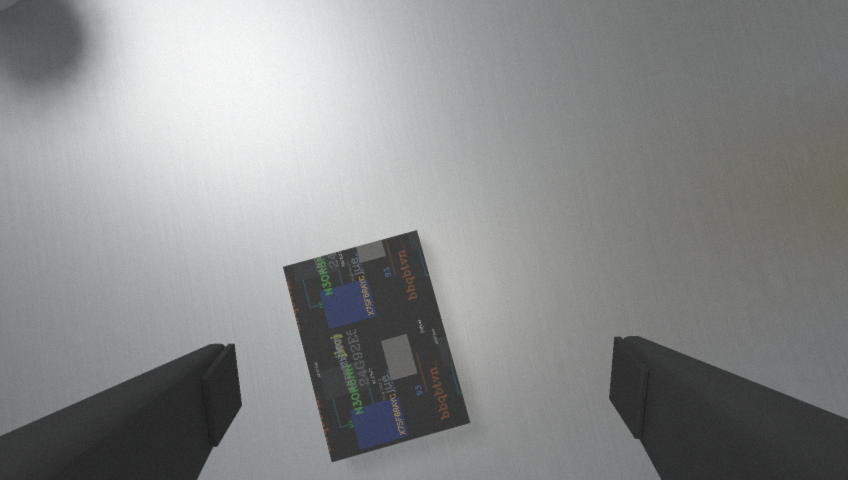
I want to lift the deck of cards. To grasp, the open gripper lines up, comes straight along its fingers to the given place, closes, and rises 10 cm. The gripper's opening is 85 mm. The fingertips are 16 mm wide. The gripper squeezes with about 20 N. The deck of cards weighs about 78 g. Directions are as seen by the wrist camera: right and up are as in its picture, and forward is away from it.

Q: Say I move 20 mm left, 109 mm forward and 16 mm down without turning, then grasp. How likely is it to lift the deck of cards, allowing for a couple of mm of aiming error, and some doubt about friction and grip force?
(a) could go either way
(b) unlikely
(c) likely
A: a

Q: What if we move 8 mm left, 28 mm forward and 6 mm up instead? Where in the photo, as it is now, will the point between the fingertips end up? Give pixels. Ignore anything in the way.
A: (397, 324)

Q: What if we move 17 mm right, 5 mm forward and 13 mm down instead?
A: (497, 421)
